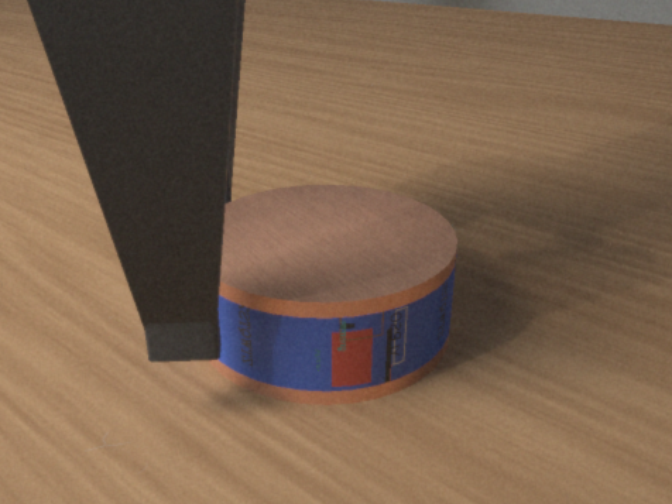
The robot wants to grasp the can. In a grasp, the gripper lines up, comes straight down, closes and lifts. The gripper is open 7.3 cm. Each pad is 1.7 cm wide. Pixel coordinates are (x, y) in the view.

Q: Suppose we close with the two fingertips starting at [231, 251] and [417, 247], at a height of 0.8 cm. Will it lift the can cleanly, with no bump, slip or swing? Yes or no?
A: No
